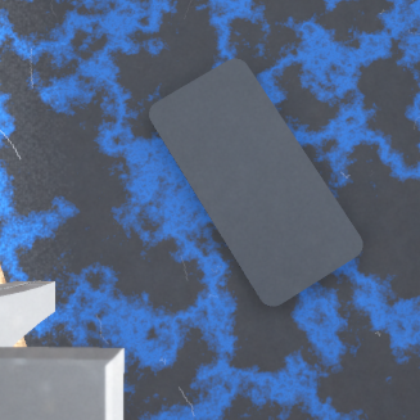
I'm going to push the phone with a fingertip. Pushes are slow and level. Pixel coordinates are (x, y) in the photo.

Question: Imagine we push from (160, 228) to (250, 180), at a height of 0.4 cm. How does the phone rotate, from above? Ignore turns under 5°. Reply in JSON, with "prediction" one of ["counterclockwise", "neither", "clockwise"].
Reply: {"prediction": "neither"}
